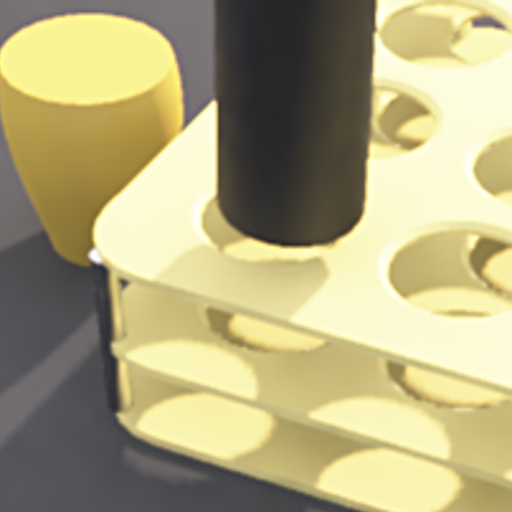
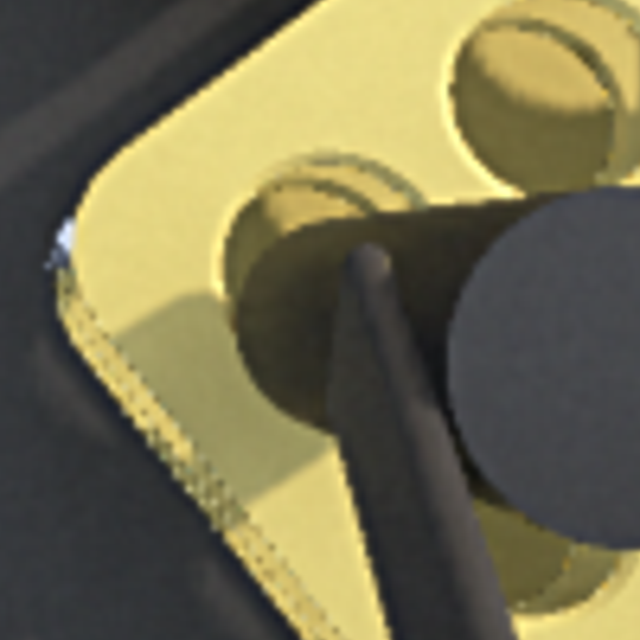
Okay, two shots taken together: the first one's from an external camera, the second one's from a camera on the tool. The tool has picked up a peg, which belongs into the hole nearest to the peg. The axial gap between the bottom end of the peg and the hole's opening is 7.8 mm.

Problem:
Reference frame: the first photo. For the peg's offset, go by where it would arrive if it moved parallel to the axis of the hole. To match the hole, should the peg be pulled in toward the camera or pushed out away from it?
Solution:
Pushed out
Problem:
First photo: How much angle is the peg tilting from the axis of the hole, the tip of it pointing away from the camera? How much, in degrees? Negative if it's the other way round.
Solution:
6.5
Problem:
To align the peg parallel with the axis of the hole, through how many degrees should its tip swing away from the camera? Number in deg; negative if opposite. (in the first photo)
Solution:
-6.5
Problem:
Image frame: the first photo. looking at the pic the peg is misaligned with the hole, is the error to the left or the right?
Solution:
to the right
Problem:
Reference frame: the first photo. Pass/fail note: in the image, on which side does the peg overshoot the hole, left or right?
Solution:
Right
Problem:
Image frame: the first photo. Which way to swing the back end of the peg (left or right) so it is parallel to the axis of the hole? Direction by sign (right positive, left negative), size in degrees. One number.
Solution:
-2.9
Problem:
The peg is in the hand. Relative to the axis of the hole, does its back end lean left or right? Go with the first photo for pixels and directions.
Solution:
right
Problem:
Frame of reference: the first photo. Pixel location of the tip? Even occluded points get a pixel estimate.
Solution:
(291,198)
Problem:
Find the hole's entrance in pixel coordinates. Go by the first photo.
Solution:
(275,214)
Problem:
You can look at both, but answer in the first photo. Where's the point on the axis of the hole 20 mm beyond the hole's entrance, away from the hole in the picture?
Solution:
(270,114)
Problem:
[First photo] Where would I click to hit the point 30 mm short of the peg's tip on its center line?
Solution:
(295,52)
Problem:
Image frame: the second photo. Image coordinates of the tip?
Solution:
(343,324)
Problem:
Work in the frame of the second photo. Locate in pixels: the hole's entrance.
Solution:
(331,268)
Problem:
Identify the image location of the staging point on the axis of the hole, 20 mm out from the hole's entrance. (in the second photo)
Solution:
(364,248)
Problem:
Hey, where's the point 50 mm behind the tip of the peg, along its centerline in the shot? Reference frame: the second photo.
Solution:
(449,340)
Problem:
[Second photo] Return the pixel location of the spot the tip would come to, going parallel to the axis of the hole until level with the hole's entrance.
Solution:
(331,330)
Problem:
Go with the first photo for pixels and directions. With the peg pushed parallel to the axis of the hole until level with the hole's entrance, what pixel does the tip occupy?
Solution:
(292,236)
